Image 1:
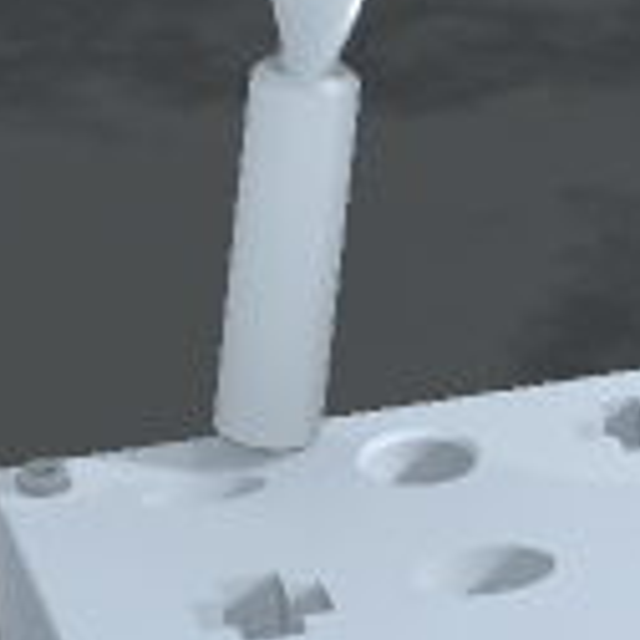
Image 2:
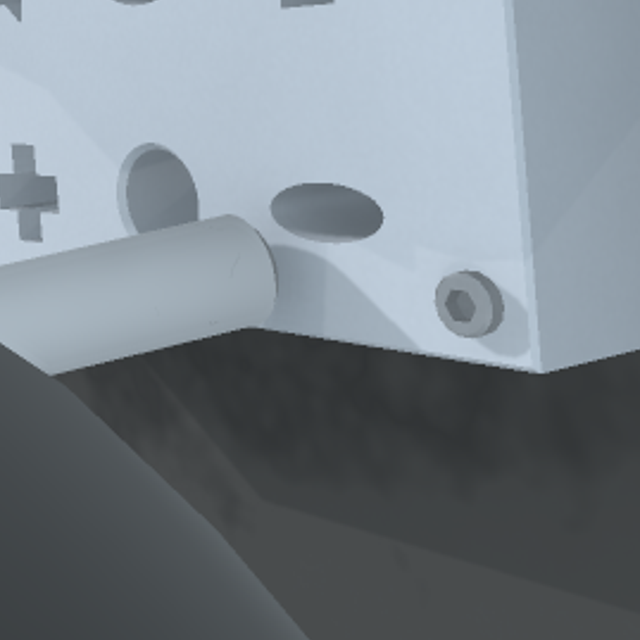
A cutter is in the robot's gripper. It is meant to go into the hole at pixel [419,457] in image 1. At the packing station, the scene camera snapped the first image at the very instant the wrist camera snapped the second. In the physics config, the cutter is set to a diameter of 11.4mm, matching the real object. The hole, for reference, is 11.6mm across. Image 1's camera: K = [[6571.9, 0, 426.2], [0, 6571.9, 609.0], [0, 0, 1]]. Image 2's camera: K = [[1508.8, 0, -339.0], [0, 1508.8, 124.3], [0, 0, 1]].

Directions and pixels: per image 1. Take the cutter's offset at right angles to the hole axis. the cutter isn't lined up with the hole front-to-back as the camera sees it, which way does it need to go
forward, toward the camera
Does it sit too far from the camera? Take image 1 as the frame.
Yes.
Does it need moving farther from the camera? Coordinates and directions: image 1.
No.
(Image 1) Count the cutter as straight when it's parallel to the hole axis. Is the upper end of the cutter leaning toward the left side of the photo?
No
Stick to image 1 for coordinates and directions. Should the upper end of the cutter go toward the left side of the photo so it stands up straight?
Yes
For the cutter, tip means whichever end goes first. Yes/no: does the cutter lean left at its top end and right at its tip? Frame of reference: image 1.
no
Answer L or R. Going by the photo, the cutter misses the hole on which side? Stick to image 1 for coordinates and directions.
L
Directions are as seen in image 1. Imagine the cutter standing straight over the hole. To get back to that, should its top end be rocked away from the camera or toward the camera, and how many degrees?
Toward the camera, 6.8 degrees.
